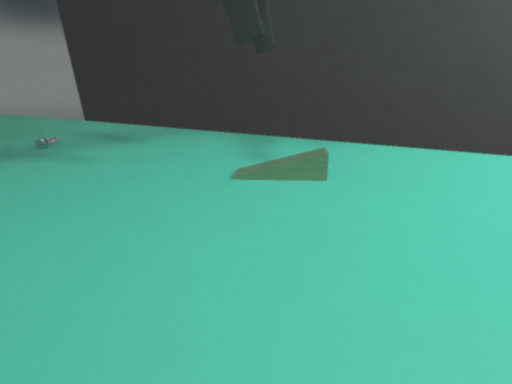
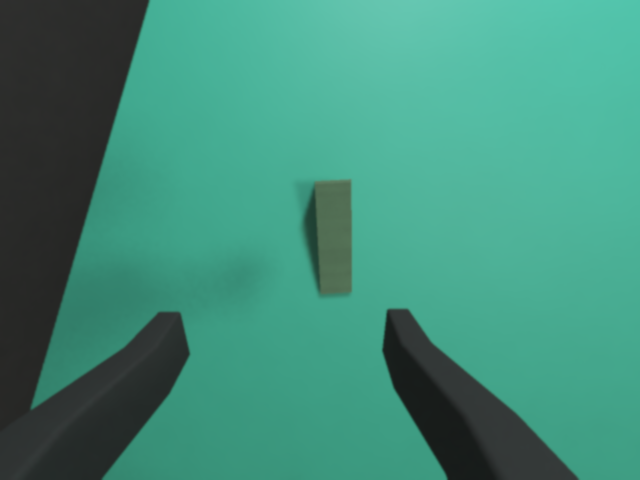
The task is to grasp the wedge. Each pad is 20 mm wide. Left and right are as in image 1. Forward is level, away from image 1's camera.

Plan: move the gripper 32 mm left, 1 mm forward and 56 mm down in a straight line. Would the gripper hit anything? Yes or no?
No
